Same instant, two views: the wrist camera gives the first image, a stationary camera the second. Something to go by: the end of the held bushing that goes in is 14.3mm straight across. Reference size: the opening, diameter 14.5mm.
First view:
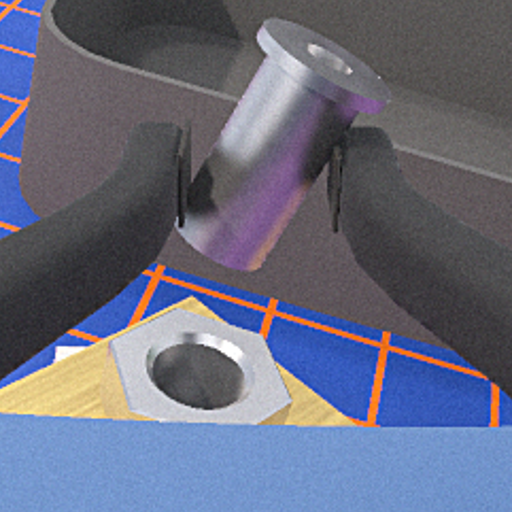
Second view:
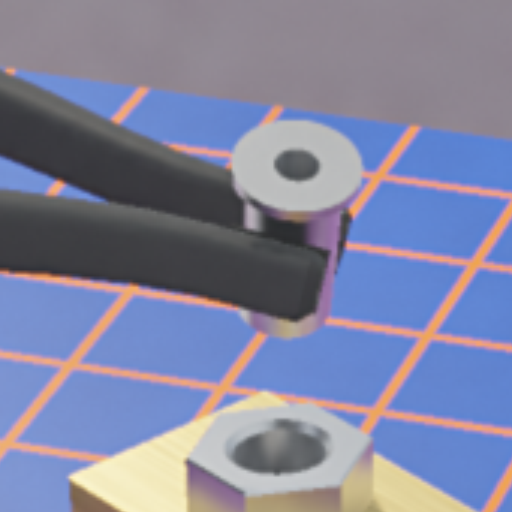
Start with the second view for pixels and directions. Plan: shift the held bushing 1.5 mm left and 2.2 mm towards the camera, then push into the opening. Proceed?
No. Tilt the held bushing's tail end 4.8° left and 17.6° away from the camera, pivoting on its leading end. Then make that move, and push it straight in.
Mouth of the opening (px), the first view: [200, 369]
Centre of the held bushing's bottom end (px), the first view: [218, 237]
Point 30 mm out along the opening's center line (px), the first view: [244, 211]
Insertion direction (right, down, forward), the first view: [-0.20, 0.84, 0.51]
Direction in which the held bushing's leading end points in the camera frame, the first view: [-0.47, 0.81, 0.36]
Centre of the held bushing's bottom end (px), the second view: [284, 304]
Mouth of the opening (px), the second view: [279, 446]
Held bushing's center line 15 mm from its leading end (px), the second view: [290, 235]
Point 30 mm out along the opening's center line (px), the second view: [273, 277]
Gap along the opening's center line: 24.1 mm
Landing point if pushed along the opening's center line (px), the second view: [288, 439]
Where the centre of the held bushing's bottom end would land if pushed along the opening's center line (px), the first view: [185, 362]
